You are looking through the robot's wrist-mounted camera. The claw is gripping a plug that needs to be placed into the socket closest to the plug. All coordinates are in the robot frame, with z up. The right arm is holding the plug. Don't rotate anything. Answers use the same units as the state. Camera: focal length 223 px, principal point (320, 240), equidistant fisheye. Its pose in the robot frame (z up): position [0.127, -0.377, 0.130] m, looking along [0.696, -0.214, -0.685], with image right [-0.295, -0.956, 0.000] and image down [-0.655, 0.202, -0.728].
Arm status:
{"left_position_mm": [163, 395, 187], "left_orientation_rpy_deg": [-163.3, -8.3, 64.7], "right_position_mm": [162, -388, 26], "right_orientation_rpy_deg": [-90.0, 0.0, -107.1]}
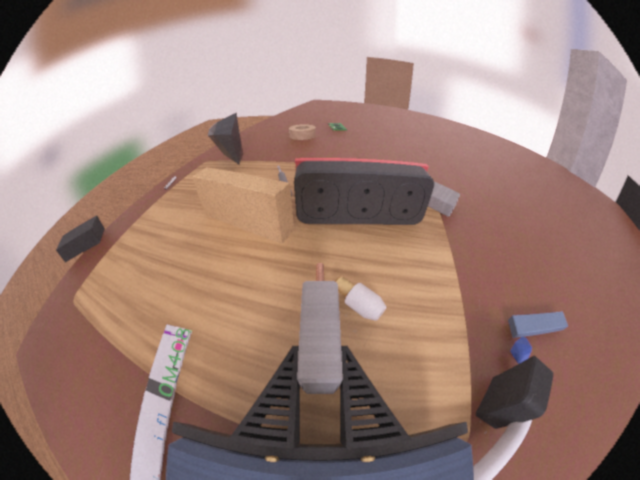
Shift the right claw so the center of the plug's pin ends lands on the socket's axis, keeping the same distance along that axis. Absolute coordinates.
[162, -388, 26]
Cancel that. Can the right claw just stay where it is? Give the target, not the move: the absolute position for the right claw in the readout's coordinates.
[162, -388, 26]
